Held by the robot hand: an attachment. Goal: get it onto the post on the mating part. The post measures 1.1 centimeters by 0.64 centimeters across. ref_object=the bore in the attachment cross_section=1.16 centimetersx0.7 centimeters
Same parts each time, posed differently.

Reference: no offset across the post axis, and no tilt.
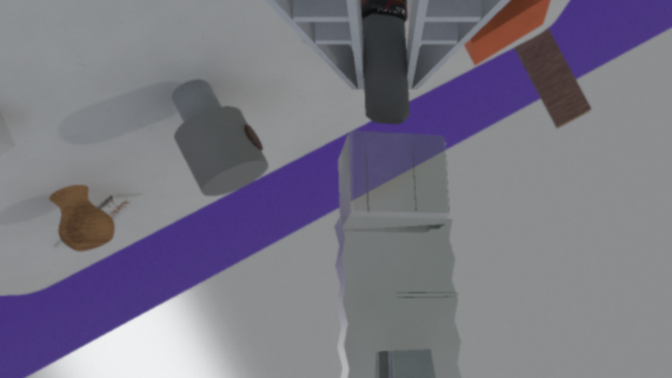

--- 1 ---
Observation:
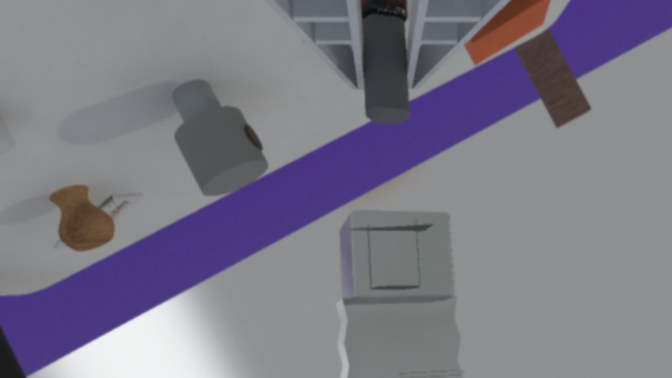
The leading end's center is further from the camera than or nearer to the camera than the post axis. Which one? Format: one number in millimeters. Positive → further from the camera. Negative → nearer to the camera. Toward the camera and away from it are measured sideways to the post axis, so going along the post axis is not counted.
0
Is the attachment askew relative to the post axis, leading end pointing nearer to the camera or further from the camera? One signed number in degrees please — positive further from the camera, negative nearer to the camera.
-0.1
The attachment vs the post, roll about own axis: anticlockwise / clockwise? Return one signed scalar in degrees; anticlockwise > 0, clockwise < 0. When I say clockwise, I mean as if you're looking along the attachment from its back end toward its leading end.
0.0
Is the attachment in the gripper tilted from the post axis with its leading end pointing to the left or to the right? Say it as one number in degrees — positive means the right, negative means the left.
-0.4
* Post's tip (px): (387, 120)
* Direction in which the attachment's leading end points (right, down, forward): [-0.05, -0.98, 0.17]

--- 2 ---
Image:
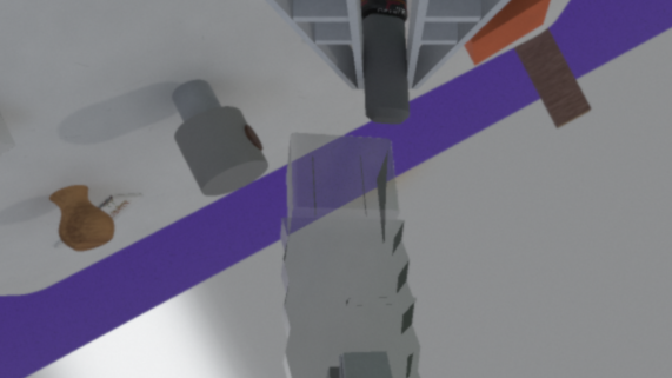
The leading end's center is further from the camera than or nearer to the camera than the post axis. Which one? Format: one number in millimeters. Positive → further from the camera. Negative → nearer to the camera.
-2
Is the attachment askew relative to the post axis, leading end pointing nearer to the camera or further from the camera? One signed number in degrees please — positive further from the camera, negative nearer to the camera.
12.3
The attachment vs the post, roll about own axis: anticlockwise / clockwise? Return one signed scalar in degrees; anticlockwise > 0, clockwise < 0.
-0.4
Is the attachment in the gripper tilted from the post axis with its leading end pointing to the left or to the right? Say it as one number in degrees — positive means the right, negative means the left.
-2.9
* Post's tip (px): (387, 120)
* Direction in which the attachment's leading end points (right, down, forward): [-0.09, -0.92, 0.37]

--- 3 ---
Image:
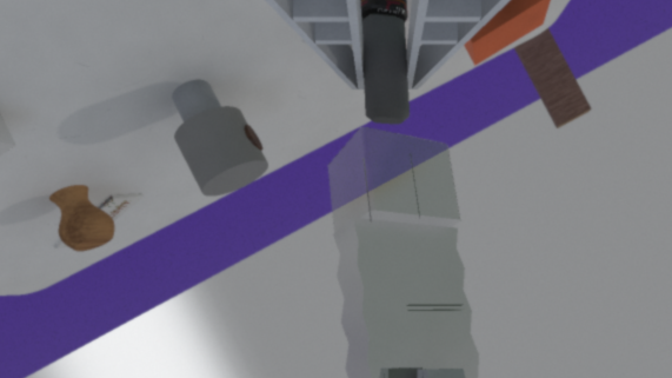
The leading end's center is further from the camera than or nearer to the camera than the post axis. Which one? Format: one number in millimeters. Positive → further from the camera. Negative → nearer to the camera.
-6
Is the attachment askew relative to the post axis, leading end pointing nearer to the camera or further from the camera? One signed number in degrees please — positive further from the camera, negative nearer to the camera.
5.9
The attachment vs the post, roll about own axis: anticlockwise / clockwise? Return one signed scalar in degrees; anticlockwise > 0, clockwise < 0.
-16.3
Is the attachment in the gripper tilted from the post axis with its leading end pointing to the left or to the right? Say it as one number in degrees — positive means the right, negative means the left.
-4.4
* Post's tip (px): (387, 120)
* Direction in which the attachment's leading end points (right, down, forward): [-0.11, -0.96, 0.27]

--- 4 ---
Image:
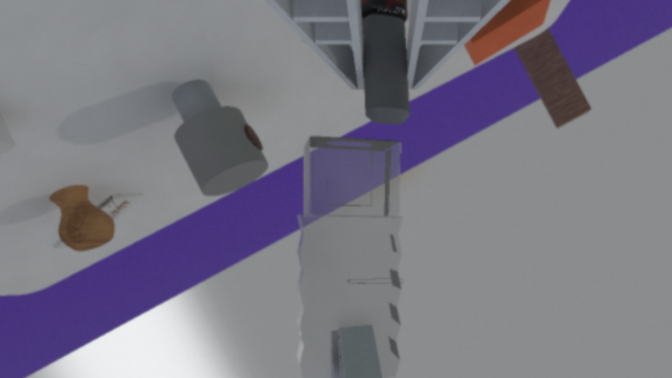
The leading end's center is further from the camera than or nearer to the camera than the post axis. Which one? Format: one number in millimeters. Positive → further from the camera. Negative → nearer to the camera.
7
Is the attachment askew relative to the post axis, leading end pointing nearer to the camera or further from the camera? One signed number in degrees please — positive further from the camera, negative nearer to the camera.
-14.7
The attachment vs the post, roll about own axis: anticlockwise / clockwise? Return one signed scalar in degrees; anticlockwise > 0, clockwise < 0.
0.0
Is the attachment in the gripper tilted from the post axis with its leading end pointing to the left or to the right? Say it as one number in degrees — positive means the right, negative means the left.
3.1
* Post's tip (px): (387, 120)
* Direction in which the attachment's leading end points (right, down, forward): [0.02, -1.00, -0.09]

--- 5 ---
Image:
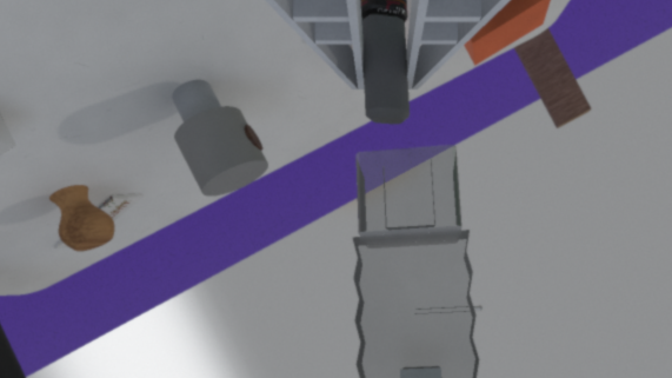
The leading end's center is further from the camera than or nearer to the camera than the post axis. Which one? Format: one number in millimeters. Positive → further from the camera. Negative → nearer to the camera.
0
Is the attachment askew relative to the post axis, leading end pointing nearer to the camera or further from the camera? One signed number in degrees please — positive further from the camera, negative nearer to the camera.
0.0
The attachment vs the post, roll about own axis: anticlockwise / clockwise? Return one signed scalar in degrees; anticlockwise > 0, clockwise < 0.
19.0
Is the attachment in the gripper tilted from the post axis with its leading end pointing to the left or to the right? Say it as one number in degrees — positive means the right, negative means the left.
0.0
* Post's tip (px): (387, 120)
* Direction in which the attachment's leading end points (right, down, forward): [-0.04, -0.98, 0.17]

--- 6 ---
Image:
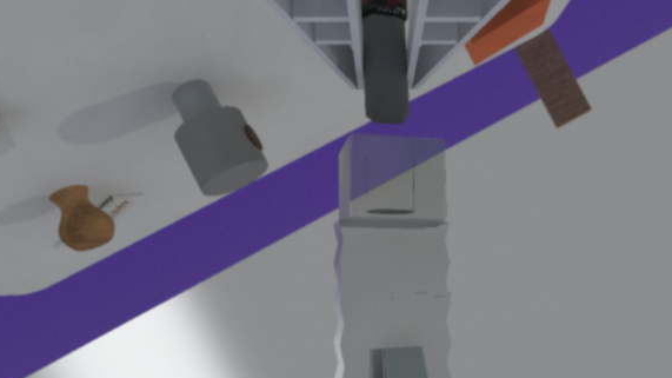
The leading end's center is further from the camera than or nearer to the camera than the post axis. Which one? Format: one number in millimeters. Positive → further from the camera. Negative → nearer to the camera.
0
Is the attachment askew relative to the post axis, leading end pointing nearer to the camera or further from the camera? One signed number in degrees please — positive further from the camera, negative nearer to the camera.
-6.7
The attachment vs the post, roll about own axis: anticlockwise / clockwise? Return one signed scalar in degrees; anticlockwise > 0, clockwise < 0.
0.0
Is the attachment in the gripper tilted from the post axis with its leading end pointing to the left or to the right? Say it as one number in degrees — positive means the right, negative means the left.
2.0
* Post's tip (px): (387, 120)
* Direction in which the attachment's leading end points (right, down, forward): [-0.01, -1.00, 0.05]

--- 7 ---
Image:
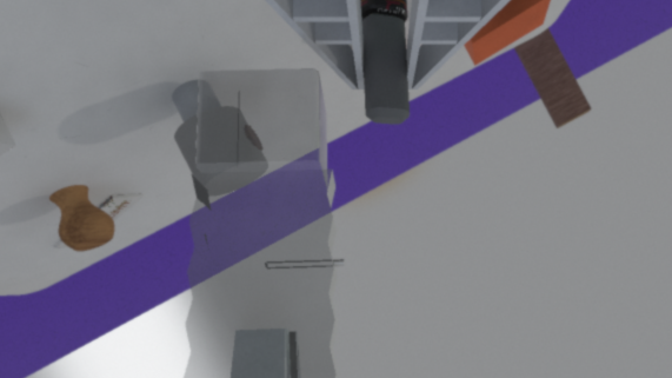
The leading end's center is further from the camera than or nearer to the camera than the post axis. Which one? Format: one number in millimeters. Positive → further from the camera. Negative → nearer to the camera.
-17
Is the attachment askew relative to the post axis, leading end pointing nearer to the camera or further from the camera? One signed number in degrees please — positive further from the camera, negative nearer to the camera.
1.3
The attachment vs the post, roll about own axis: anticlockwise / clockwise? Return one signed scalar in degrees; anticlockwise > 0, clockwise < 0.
12.3
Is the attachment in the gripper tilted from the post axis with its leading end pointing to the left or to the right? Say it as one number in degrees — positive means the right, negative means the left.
0.4
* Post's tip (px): (387, 120)
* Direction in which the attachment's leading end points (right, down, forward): [-0.04, -0.98, 0.19]
